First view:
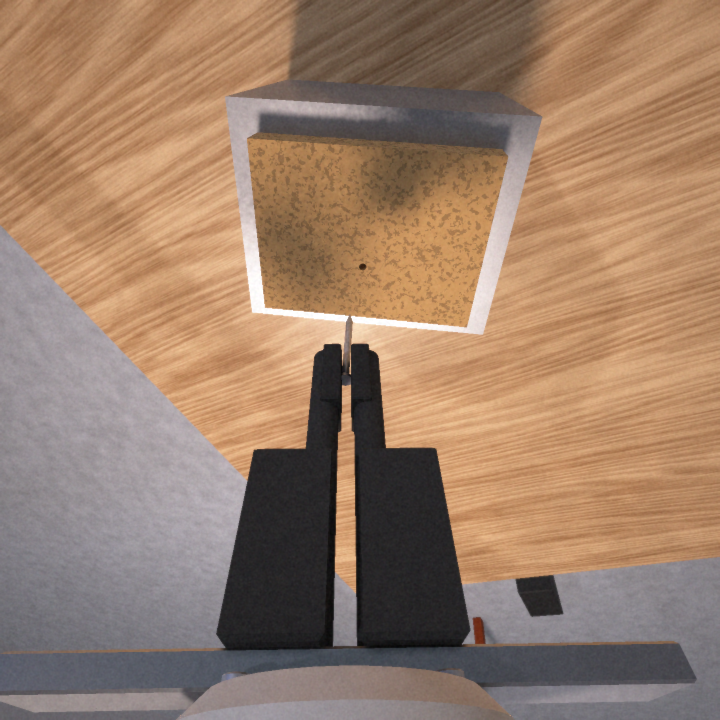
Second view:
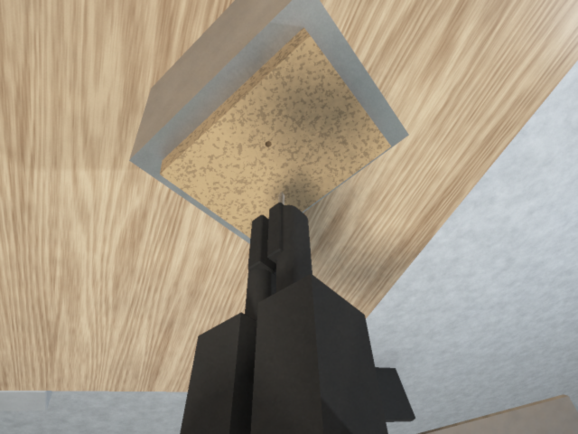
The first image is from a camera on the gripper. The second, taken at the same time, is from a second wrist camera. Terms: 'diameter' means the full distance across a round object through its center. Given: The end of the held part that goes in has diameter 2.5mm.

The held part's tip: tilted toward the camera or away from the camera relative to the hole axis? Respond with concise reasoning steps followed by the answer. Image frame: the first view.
Tip at [350, 314]
30 mm back along its center line: [345, 376]
If it were straight, that would be at [338, 363]
The difference has a component of 12.6 px away from the camera
At about 2.39 px/mm, that's 12.6 / 2.39 = 5.3 mm
Its back end leans asin(5.3 / 30) = 10° that way, so its tip points toward the camera
=> Toward
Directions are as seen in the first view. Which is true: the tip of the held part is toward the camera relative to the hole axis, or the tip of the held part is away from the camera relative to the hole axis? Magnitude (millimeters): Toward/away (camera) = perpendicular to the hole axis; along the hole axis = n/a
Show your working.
The first view: tip at [350, 314], hole at [362, 266]
The second view: tip at [281, 191], hole at [268, 144]
Let g be the gap along the axis, d the offset away from the first view's camera, and s the offset to the right in the first view
s ≈ -0.5 mm
In the first view it looks 18.0 mm out along the axis: 0.43 g + 0.9 d = 18.0
In the second view it looks 20.9 mm out along the axis: 0.5 g - 0.82 d + 0.29 s = 20.9
Solving: g = 42.0 mm, d = -0.1 mm
=> Toward, 0.1 mm
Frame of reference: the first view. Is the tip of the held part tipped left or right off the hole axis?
Left
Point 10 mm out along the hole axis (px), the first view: [360, 276]
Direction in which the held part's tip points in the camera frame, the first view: [0.04, -0.74, 0.67]
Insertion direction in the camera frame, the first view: [0.11, -0.59, 0.80]
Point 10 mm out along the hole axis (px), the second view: [270, 153]
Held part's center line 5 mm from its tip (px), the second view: [281, 197]
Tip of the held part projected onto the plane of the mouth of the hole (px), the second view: [269, 143]
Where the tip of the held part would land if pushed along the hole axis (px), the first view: [361, 266]
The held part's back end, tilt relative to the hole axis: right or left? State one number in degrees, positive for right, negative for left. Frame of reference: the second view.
-9
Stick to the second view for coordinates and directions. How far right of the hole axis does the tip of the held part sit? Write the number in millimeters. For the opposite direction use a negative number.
+0.5
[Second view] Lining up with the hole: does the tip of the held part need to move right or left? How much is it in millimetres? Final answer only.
Left, 0.5 mm
